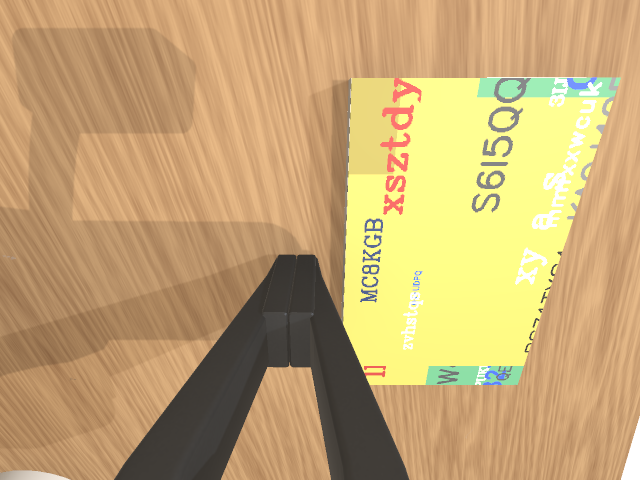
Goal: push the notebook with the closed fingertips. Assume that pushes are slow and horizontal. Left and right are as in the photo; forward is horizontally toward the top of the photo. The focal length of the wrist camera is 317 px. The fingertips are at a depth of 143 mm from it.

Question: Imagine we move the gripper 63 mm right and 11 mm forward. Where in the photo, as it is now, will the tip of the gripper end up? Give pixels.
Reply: (440, 255)

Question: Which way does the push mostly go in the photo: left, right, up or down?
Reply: right

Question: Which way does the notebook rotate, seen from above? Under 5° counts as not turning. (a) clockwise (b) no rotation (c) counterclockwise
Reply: b
